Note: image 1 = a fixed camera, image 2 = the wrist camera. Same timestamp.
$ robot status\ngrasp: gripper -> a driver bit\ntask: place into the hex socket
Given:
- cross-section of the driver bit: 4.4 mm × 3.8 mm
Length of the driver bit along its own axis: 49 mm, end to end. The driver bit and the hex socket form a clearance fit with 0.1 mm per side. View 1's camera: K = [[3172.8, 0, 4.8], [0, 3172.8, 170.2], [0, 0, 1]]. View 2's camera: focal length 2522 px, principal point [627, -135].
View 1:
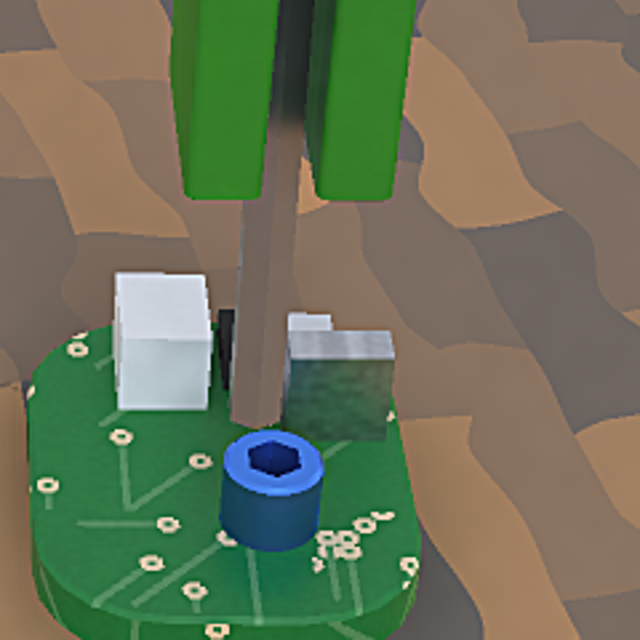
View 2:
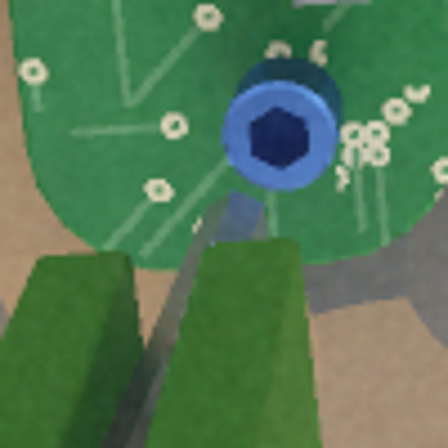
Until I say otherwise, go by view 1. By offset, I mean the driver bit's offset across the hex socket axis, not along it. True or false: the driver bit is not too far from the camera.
True

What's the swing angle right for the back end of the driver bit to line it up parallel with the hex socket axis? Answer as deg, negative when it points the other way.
+0.6

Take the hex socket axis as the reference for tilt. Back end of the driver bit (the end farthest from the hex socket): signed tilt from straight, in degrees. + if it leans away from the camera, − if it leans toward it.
3.2°

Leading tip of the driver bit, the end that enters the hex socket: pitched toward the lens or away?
Toward the lens

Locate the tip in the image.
[253, 415]

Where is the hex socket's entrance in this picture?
[274, 458]

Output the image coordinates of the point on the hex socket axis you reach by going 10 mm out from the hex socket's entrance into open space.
[283, 358]

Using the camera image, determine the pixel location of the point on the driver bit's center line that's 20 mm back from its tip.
[270, 194]

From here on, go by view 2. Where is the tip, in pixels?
[237, 220]

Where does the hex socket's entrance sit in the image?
[279, 138]

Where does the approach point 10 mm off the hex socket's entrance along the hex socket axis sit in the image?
[264, 188]

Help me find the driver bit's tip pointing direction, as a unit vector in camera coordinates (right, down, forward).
[-0.03, -0.17, 0.99]

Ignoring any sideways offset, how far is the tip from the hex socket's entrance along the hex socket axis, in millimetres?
6.8 mm

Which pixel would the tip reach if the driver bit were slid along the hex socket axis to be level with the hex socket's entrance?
[248, 184]

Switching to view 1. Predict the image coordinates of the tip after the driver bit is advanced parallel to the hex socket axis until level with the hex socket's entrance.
[247, 484]

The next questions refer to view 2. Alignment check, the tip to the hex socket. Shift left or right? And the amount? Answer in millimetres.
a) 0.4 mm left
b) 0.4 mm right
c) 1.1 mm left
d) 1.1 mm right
d

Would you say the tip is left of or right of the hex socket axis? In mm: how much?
1.1 mm left
